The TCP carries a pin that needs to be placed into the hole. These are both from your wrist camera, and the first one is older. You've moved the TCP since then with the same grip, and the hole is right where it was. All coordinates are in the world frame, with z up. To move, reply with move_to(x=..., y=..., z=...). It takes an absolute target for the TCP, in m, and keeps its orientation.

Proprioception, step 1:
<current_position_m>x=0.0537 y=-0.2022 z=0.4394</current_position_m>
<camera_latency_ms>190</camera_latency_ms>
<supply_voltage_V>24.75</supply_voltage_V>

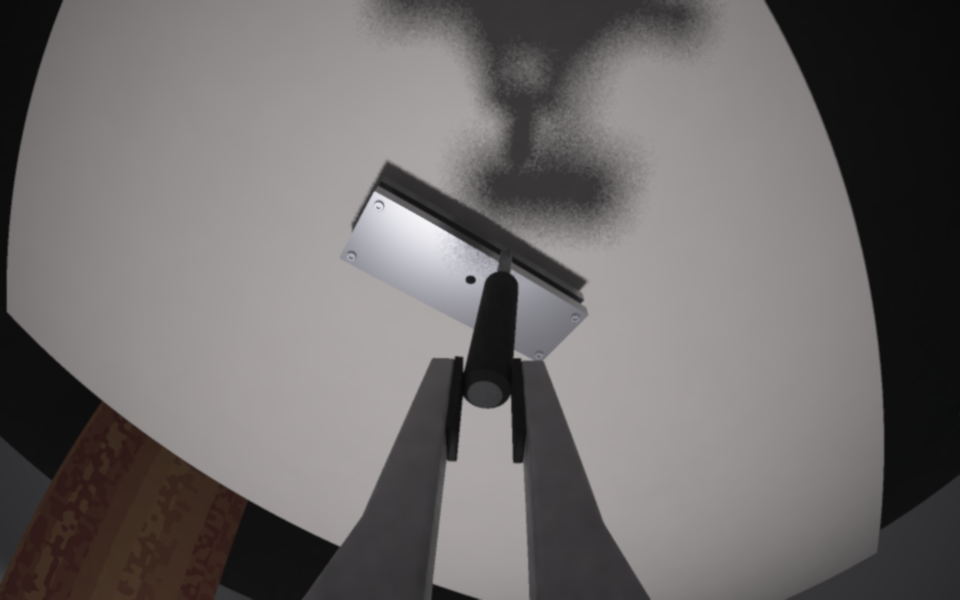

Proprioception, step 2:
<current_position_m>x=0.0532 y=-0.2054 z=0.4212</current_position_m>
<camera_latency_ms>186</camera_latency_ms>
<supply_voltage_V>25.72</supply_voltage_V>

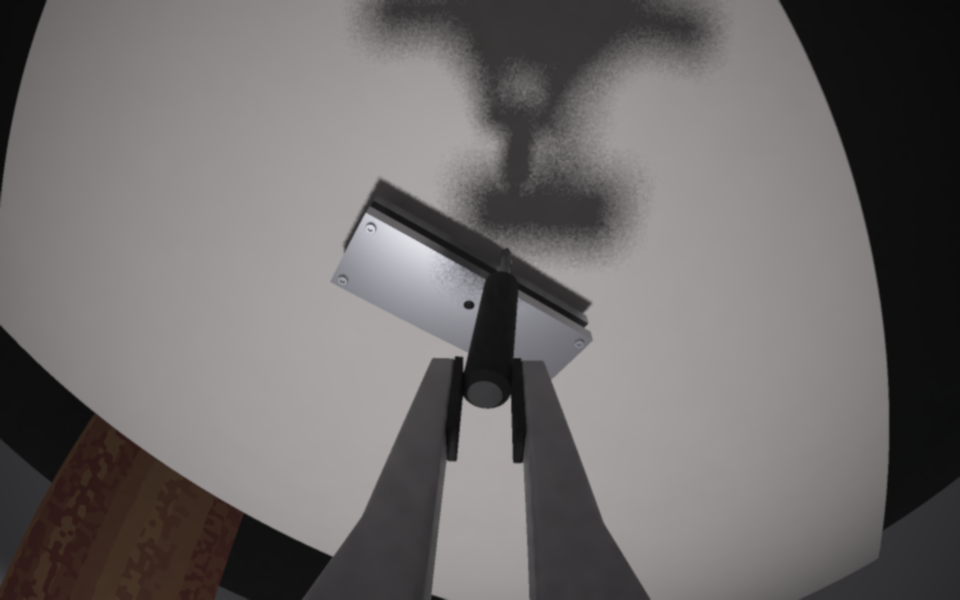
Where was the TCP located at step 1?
x=0.0537 y=-0.2022 z=0.4394
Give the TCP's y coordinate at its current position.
-0.2054 m
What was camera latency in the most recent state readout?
186 ms
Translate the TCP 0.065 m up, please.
move_to(x=0.0532, y=-0.2054, z=0.4862)
